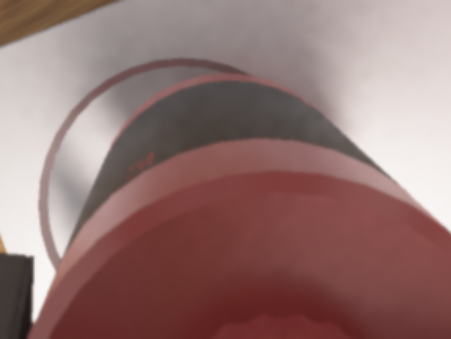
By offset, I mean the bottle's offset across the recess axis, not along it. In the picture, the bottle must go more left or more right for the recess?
More left
